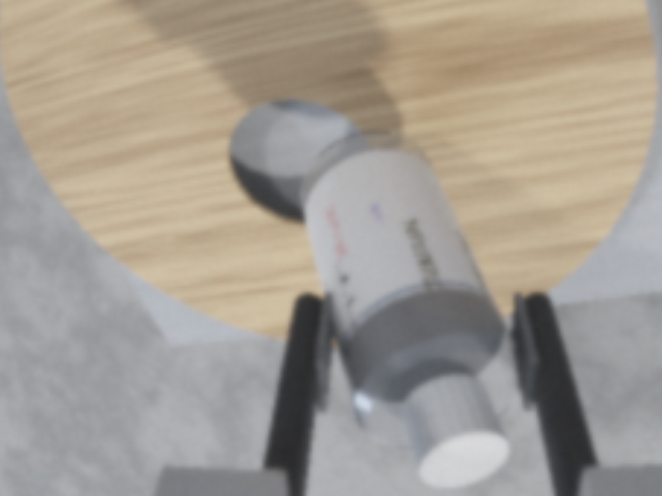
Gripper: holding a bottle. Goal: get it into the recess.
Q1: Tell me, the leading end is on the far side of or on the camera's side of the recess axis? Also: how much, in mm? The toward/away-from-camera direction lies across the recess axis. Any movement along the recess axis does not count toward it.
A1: 12.5 mm to the camera's side
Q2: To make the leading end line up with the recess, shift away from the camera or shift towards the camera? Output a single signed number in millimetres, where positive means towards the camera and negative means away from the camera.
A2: -12.5
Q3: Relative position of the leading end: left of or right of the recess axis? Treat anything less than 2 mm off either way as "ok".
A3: right
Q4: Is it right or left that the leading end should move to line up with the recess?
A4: left
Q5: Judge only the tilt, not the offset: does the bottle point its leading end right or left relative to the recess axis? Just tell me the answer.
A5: left
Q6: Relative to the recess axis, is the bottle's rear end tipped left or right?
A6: right
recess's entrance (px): (300, 166)
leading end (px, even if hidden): (365, 182)
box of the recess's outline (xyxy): [227, 99, 376, 226]
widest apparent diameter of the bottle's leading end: 116 px
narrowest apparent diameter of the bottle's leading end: 91 px
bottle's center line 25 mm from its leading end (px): (391, 255)
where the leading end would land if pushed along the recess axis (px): (375, 147)
